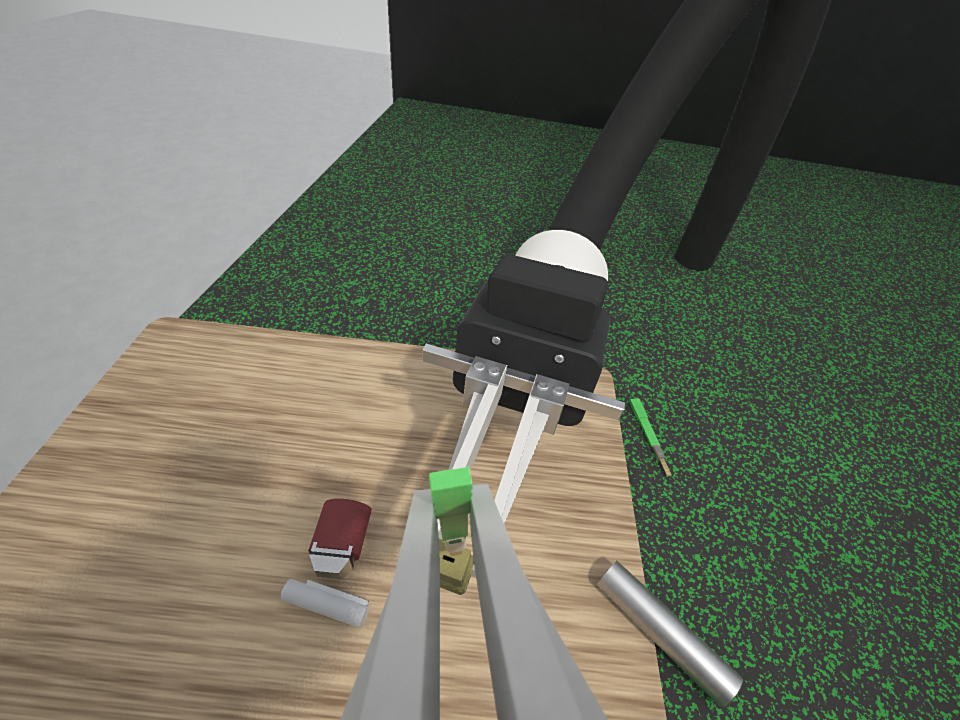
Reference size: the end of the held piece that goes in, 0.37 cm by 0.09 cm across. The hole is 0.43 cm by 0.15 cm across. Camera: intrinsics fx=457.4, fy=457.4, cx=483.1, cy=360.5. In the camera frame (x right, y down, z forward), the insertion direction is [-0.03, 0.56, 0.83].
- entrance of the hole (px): (448, 558)
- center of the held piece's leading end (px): (456, 553)
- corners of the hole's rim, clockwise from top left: (443, 554), (455, 558), (453, 563), (442, 558)
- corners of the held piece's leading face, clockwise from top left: (450, 553), (461, 551), (462, 554), (450, 556)
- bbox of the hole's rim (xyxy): [442, 554, 455, 563]
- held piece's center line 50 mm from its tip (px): (452, 509)
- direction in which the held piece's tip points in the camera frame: [-0.03, 0.56, 0.83]
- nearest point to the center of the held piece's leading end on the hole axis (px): (447, 552)
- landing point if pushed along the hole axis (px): (456, 560)
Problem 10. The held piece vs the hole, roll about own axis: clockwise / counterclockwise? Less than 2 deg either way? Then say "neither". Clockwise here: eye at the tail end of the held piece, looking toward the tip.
counterclockwise
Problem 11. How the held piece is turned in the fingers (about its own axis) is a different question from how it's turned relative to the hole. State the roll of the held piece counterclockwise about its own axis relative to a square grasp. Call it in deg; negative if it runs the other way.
4
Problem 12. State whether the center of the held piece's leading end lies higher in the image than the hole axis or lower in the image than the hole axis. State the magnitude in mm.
lower, 0.4 mm
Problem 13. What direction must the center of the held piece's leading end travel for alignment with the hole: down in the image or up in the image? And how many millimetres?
up, 0.4 mm
